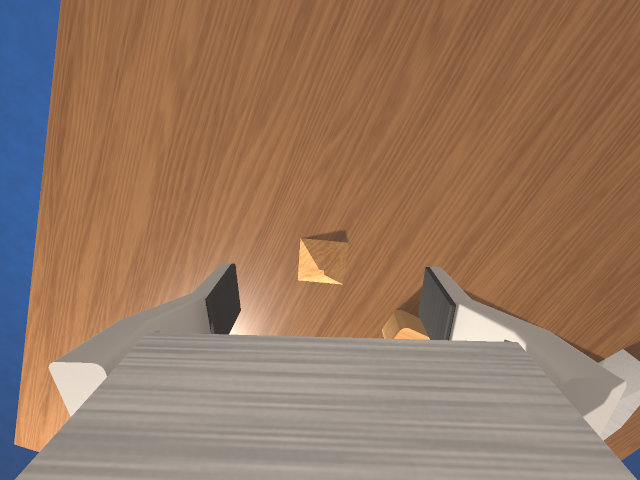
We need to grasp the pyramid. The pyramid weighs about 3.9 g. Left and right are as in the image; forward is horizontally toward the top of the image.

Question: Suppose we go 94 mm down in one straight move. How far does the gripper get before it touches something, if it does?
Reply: About 85 mm
